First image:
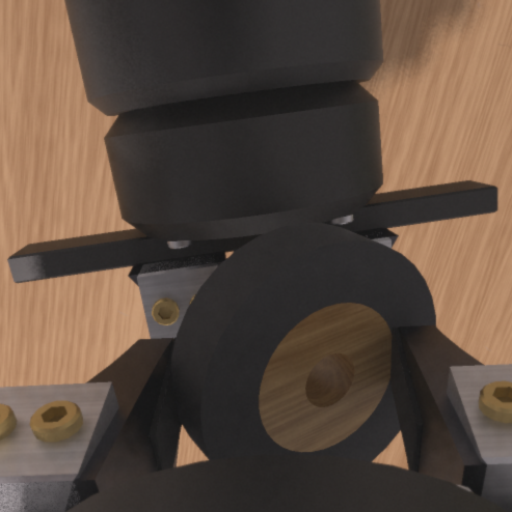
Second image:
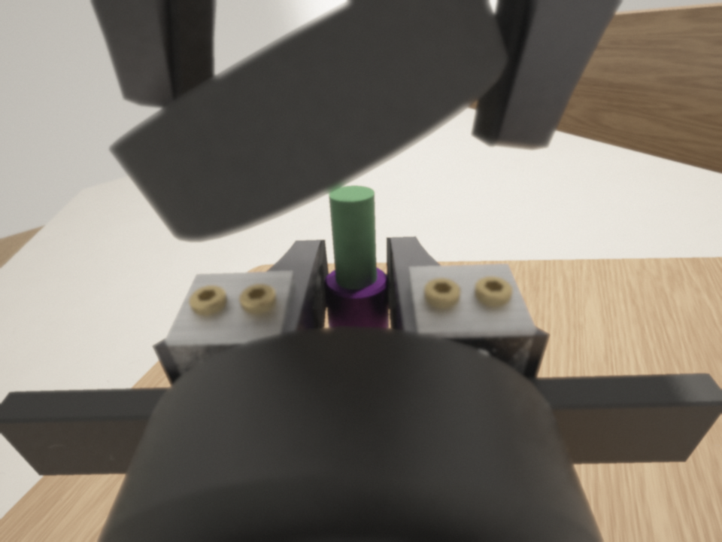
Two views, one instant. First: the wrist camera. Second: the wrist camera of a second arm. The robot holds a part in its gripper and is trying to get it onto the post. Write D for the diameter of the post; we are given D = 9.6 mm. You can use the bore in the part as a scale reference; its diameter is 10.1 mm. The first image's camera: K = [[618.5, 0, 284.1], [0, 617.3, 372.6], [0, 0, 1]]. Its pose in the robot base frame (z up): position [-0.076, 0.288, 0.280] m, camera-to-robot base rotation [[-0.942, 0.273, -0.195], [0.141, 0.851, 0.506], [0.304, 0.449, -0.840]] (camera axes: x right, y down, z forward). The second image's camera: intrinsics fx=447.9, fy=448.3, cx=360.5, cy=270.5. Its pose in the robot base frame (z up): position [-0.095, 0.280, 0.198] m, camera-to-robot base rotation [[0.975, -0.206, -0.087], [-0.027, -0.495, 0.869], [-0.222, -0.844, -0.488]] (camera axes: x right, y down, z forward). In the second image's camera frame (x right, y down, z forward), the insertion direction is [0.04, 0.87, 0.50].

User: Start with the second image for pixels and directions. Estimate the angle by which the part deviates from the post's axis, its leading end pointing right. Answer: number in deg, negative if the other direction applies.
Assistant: +24
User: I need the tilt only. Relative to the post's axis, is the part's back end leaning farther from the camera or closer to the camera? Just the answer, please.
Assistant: Farther
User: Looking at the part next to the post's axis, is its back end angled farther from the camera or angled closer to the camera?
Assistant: Farther
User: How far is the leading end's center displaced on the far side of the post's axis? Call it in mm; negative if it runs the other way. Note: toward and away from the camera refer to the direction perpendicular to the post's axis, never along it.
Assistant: -26.4
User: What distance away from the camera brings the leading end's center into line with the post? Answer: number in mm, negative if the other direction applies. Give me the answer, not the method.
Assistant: +26.4
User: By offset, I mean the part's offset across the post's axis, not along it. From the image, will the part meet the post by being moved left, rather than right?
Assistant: No
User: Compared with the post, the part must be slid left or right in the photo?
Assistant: Right
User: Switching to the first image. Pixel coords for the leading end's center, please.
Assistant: (291, 351)
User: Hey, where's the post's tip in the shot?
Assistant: (288, 420)
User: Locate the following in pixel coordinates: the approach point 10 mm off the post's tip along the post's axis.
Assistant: (295, 446)
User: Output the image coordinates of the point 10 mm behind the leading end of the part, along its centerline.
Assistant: (322, 374)
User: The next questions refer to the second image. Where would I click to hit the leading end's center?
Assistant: (333, 145)
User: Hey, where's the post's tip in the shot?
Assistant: (351, 193)
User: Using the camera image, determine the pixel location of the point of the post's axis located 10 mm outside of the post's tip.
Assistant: (349, 144)
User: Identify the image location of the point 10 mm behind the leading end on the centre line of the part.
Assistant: (296, 73)
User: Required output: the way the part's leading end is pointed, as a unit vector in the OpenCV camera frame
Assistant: [0.45, 0.80, 0.41]
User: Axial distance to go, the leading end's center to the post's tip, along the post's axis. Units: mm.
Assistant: 16.5 mm
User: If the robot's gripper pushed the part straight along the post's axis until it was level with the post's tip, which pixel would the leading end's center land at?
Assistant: (341, 252)
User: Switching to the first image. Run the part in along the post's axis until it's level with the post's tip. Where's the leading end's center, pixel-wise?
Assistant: (280, 315)
